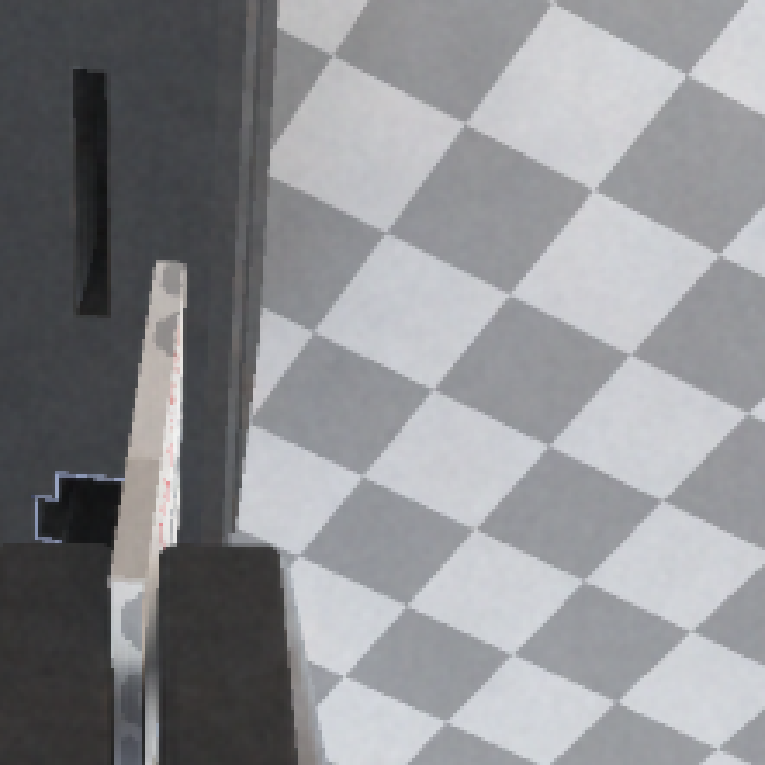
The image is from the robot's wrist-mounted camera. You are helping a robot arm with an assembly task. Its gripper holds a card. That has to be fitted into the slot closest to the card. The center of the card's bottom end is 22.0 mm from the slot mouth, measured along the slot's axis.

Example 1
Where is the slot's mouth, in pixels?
(90, 200)
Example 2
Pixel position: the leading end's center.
(168, 391)
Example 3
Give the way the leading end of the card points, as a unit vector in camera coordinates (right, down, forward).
[0.10, -0.59, 0.80]
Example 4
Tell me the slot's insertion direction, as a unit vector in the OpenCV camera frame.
[0.14, -0.59, 0.80]
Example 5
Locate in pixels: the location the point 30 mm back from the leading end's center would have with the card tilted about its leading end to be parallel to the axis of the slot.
(112, 695)
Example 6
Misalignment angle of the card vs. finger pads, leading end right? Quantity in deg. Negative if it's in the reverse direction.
5
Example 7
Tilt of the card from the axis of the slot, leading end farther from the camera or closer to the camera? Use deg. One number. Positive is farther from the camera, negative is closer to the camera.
0
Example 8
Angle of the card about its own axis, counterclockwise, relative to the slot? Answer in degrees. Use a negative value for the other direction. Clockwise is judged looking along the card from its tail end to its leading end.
0
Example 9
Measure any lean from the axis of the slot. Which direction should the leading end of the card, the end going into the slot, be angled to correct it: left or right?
right
